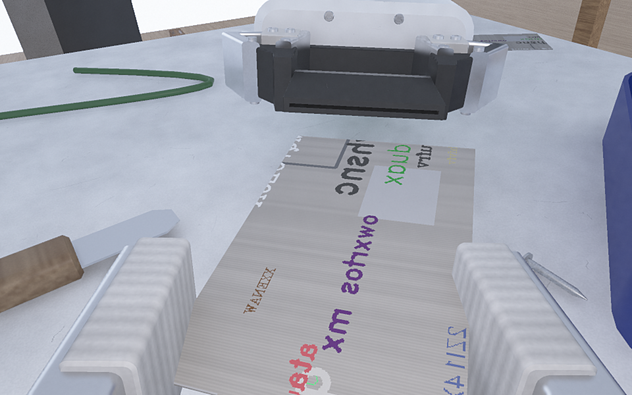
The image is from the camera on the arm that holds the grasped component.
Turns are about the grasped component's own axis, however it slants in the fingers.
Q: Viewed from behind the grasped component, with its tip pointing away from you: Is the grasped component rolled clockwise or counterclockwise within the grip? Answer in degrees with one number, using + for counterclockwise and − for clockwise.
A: 7
